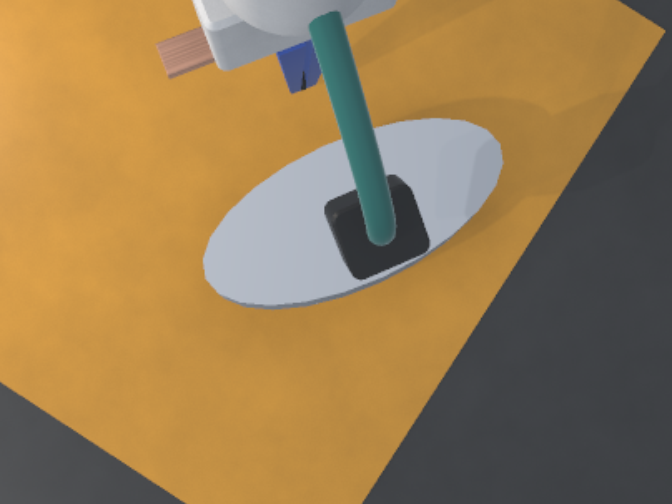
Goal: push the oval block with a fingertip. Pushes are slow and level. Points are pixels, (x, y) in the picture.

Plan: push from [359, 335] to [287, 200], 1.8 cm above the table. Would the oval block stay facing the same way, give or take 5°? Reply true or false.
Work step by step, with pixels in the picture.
In the picture, it goes mostly up.
The center of mass is at [352, 216].
The push's line passes left of the center of mass.
Pushing up, left of the center of mass, turns it clockwise.
Answer: false
